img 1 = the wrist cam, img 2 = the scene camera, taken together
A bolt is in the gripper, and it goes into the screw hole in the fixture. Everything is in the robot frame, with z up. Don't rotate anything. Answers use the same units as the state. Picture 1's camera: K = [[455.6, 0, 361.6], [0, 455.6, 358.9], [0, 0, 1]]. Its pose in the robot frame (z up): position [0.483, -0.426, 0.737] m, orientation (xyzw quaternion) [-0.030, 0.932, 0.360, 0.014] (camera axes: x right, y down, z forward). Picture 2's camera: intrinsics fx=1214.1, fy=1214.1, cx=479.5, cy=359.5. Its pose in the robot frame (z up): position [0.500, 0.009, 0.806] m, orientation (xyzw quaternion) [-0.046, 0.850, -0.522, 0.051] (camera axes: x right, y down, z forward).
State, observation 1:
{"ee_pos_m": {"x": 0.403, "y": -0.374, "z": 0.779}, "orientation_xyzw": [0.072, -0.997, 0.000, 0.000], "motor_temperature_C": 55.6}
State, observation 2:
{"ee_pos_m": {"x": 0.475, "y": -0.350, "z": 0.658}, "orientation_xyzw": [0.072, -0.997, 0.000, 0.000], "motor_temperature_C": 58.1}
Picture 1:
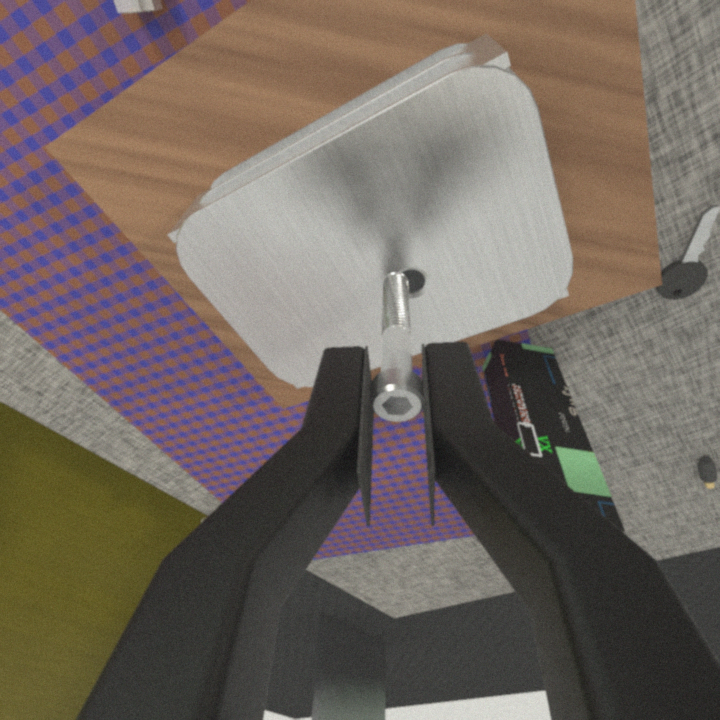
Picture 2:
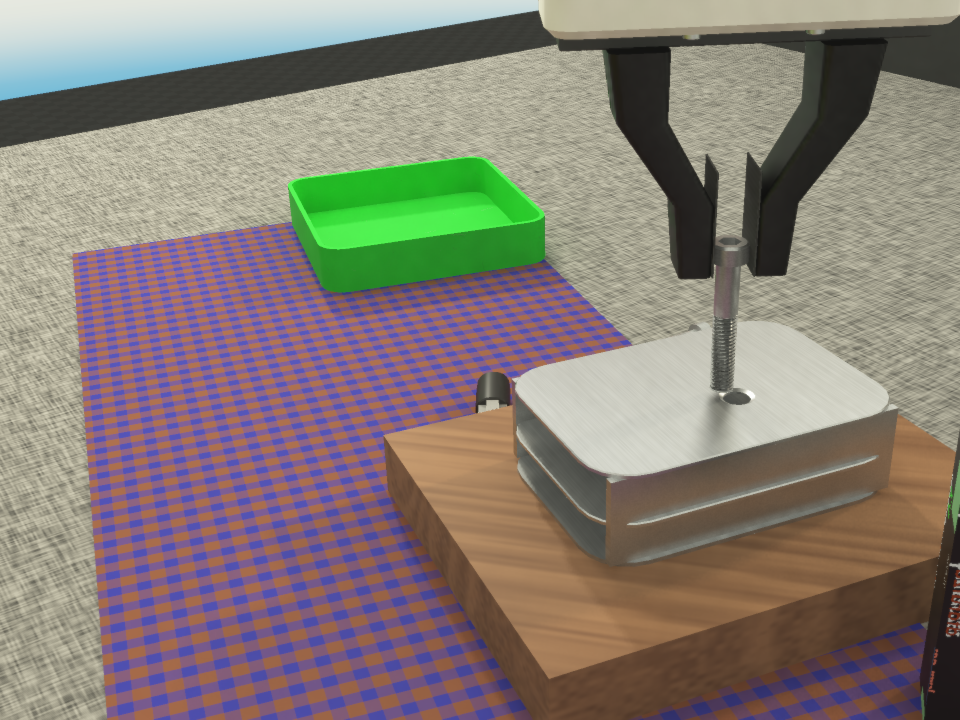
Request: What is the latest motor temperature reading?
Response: 58.1 C
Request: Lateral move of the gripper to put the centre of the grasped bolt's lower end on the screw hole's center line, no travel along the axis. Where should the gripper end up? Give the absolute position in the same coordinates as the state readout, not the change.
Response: {"x": 0.470, "y": -0.349, "z": 0.658}
